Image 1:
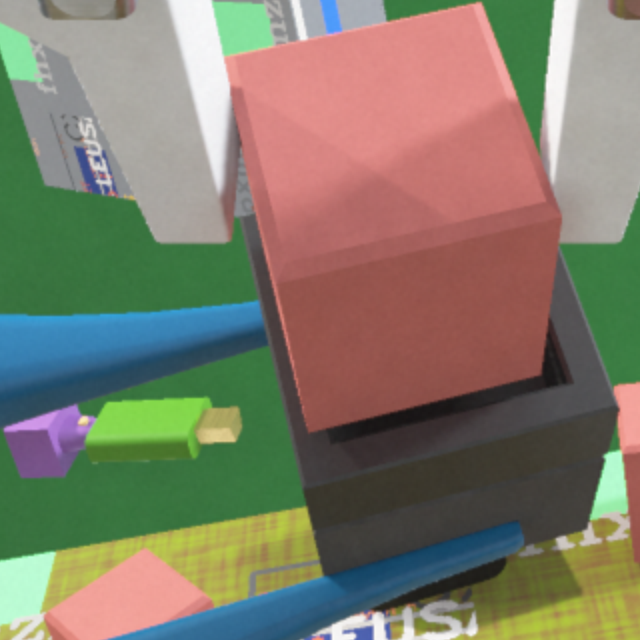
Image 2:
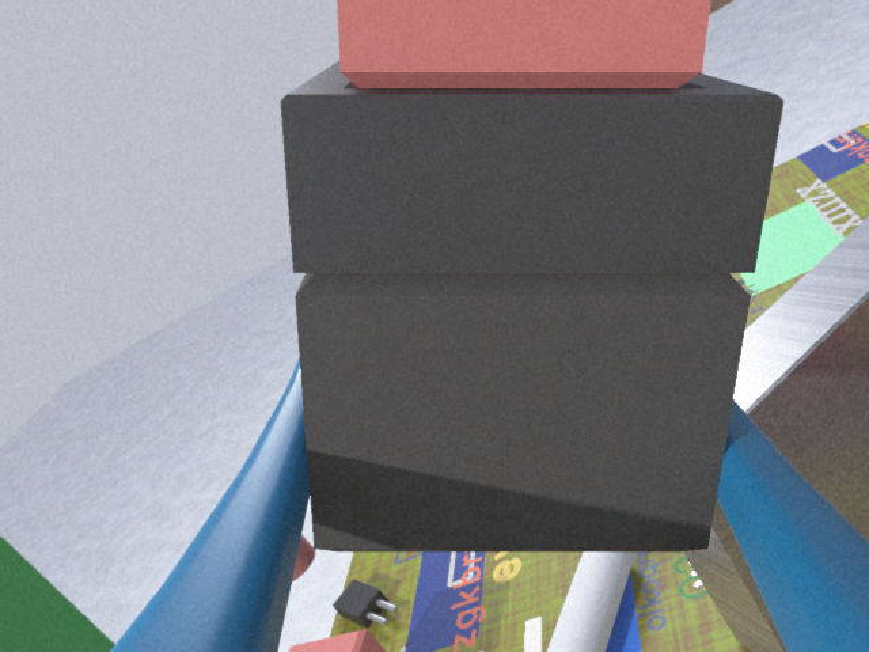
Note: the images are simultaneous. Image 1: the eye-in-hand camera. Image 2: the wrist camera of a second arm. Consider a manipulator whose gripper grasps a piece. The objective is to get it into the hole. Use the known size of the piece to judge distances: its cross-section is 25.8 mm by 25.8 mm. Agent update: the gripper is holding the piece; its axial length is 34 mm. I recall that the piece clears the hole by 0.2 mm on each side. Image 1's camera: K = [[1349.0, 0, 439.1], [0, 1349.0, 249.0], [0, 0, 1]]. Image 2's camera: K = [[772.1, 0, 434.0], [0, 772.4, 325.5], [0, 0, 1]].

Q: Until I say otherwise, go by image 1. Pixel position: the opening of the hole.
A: x=421, y=307

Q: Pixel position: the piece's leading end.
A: x=396, y=307

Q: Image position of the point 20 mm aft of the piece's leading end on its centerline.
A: x=390, y=211

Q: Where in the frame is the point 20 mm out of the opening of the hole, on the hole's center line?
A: x=419, y=211

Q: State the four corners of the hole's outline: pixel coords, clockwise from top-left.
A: x=283, y=237, x=499, y=188, x=568, y=380, x=334, y=439

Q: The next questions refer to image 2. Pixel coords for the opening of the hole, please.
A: x=509, y=72

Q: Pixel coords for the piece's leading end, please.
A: x=505, y=73

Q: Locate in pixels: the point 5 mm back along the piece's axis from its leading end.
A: x=507, y=11

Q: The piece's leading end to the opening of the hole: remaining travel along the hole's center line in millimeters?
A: 0.2 mm

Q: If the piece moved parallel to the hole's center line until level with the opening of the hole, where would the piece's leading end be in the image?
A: x=505, y=75

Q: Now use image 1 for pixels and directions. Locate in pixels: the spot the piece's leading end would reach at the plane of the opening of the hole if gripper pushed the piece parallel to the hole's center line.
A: x=396, y=307

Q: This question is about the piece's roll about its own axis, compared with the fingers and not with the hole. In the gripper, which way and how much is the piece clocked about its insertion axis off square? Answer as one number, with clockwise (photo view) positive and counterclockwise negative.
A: -15.3°

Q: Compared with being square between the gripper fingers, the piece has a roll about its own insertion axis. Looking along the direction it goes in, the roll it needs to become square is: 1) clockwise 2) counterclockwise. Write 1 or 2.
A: 1

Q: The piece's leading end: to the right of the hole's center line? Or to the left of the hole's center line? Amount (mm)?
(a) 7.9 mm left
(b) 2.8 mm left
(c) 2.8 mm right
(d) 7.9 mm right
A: b

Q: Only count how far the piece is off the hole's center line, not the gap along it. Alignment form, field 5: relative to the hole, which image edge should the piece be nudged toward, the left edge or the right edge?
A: Right edge

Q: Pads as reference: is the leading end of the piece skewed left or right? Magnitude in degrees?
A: 0.2° right
